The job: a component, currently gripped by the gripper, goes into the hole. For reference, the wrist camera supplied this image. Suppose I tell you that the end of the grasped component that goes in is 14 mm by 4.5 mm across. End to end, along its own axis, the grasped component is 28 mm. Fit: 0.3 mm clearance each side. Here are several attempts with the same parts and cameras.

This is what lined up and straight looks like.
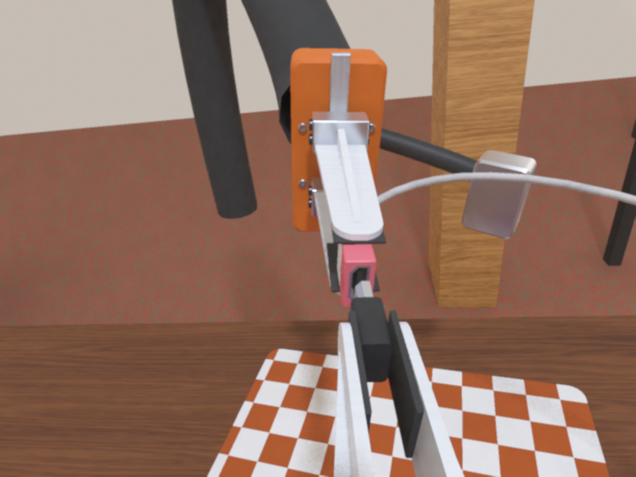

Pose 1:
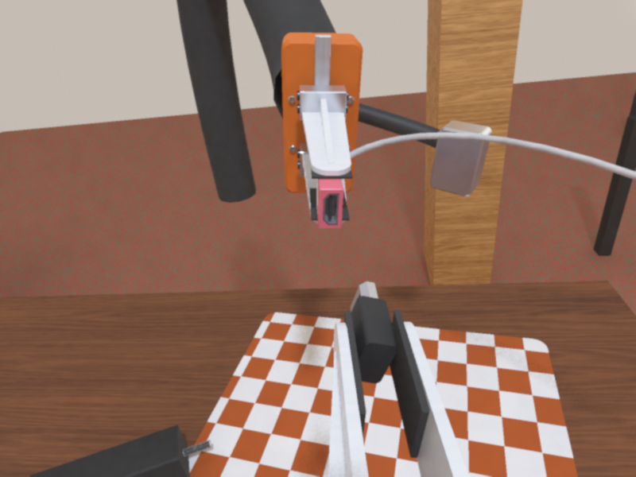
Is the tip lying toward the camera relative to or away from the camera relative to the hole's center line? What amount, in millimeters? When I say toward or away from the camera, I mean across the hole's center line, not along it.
2.0 mm away

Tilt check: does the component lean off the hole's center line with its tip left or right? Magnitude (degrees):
0.0°

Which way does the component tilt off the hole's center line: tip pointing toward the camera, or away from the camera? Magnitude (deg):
0.3° away

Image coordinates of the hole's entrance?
[330, 209]

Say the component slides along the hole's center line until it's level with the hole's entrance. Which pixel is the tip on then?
[344, 211]

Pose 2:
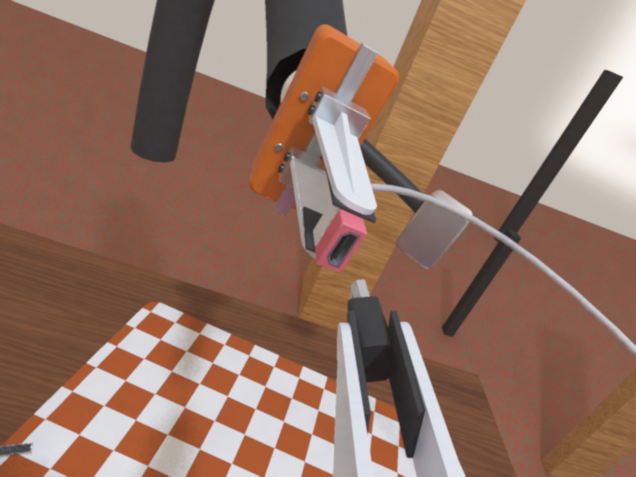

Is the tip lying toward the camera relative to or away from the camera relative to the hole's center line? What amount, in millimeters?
4.7 mm away

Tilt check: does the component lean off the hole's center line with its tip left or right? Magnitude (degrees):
1.9° left

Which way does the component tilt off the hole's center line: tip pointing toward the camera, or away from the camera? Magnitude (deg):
1.8° toward

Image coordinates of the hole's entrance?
[341, 249]

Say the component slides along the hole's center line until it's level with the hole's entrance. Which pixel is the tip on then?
[348, 258]

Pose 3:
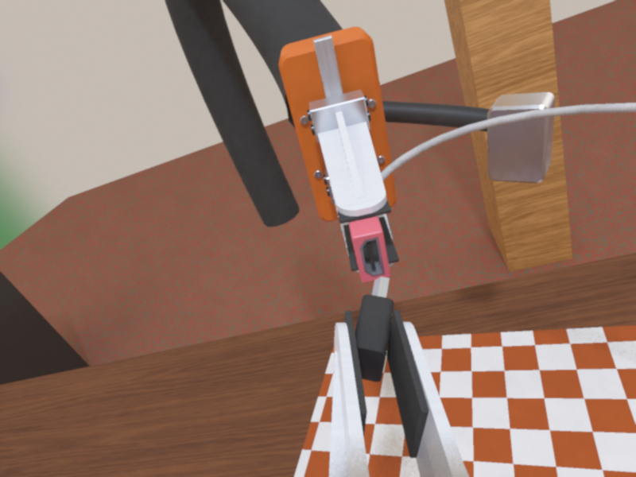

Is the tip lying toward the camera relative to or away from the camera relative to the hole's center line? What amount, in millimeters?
4.7 mm away

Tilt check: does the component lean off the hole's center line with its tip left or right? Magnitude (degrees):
18.1° right

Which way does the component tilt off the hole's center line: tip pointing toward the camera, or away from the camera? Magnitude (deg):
5.0° toward

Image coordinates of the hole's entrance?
[372, 258]

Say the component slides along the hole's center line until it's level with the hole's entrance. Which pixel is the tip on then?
[374, 268]

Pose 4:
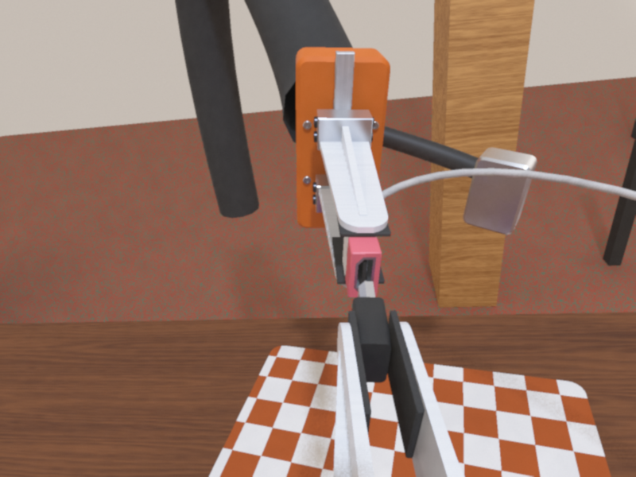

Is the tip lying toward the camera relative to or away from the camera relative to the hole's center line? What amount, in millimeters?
0.4 mm toward

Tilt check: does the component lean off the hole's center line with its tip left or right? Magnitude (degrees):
3.0° right

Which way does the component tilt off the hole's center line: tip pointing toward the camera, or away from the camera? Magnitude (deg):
0.7° away

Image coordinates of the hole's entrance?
[364, 276]

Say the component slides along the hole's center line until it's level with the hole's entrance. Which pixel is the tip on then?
[360, 276]

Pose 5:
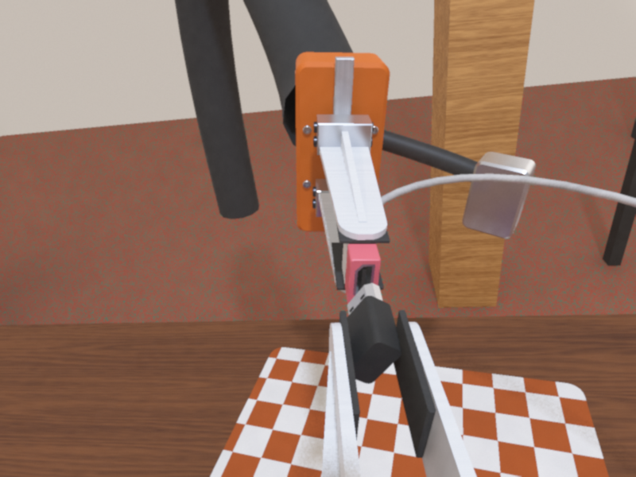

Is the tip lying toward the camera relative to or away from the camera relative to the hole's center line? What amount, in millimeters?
3.3 mm toward

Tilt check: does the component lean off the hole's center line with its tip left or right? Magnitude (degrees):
0.0°

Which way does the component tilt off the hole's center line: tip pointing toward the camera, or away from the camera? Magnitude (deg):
0.0°

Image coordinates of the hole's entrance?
[363, 282]

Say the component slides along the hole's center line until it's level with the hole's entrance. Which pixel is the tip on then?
[357, 276]

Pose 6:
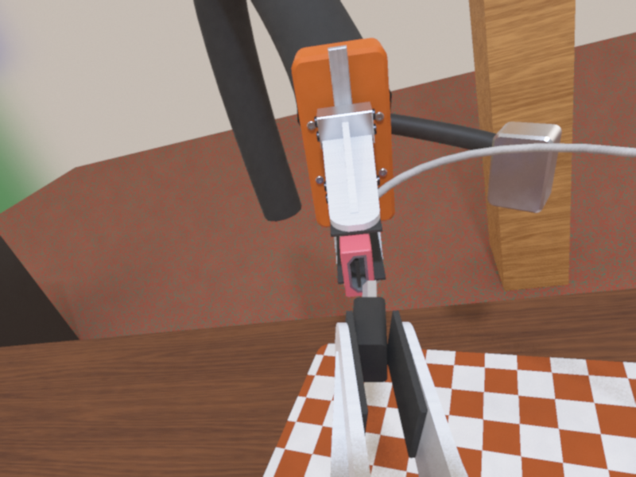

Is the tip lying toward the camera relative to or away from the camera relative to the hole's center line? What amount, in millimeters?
1.7 mm away

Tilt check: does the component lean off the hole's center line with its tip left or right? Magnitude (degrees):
4.4° right

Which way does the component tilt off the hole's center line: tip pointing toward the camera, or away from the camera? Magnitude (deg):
0.0°

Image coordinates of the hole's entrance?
[358, 274]

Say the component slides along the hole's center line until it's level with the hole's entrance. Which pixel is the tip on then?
[367, 277]

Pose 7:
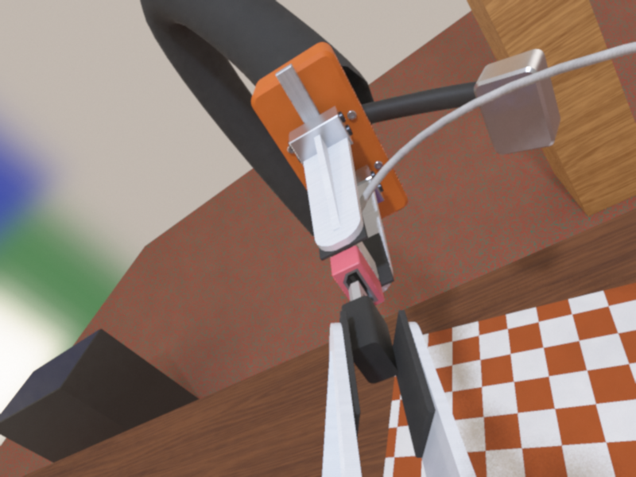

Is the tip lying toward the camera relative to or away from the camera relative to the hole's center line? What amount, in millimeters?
0.0 mm

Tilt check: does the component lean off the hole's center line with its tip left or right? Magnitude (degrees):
0.0°

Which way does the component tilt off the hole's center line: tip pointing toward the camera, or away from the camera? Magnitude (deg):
0.0°

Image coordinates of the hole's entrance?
[359, 288]

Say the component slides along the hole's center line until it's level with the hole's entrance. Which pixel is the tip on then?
[359, 288]
